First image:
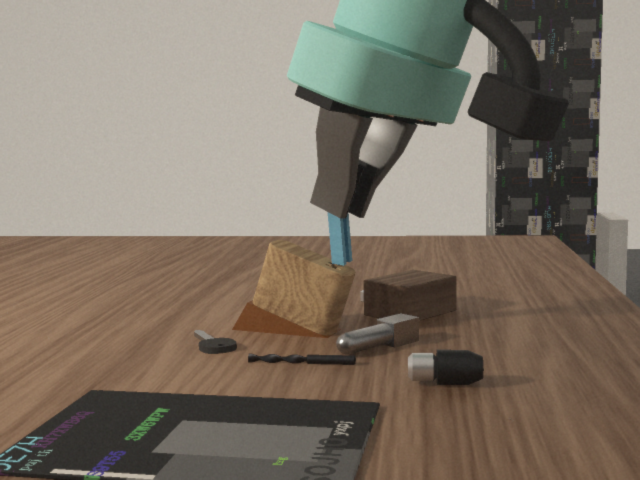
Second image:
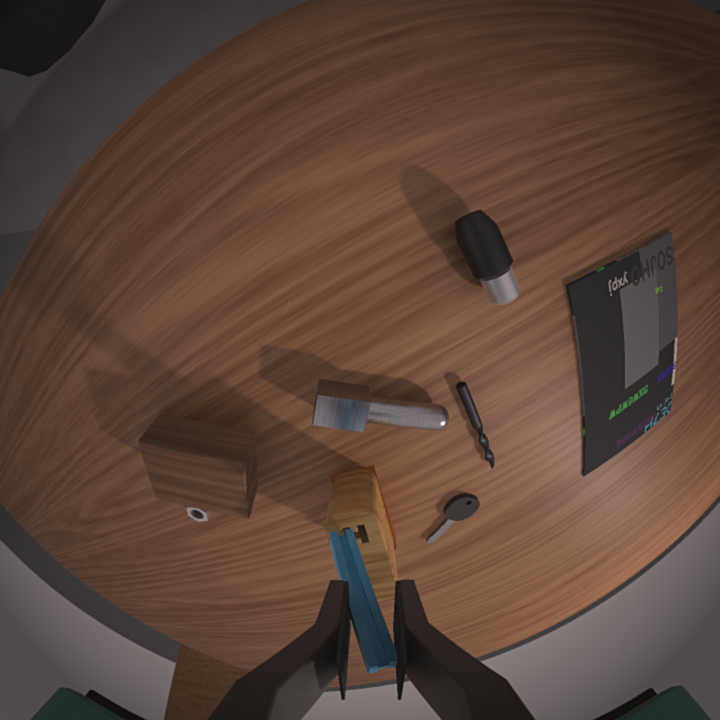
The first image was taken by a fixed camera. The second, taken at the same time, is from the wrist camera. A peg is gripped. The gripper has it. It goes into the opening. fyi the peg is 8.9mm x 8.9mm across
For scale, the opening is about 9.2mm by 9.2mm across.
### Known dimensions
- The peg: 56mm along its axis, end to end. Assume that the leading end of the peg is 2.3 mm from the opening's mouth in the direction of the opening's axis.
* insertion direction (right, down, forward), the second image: [0.02, -0.07, 1.00]
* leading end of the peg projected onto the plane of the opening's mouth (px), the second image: (341, 533)
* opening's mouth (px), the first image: (334, 266)
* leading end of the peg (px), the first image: (342, 262)
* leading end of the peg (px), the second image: (341, 536)
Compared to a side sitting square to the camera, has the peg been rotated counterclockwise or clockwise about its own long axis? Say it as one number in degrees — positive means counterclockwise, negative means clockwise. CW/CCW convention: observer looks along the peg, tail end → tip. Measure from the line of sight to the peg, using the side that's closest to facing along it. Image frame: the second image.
-8
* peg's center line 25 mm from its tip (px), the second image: (356, 588)
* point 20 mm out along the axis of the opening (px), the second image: (353, 567)
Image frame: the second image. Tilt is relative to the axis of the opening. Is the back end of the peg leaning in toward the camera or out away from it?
away
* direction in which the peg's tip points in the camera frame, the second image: [-0.25, -0.32, 0.91]
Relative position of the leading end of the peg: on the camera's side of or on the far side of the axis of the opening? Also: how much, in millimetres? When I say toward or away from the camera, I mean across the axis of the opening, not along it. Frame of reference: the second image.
0 mm
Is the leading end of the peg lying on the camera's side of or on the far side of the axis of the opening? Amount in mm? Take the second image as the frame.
0 mm
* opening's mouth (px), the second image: (355, 535)
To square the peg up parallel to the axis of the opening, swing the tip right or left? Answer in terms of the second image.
right
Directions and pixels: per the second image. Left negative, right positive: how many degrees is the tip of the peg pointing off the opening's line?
-17°
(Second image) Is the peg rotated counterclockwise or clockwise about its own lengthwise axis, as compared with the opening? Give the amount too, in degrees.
13° clockwise
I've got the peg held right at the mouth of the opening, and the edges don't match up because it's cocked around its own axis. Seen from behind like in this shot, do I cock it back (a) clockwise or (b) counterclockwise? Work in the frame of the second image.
b
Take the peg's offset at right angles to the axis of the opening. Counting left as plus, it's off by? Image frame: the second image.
6 mm
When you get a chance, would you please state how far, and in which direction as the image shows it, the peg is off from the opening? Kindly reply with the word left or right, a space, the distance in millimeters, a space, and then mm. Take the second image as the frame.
left 6 mm
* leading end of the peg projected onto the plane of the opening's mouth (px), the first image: (341, 266)
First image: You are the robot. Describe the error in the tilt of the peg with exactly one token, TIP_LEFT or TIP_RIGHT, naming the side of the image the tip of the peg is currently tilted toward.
TIP_RIGHT
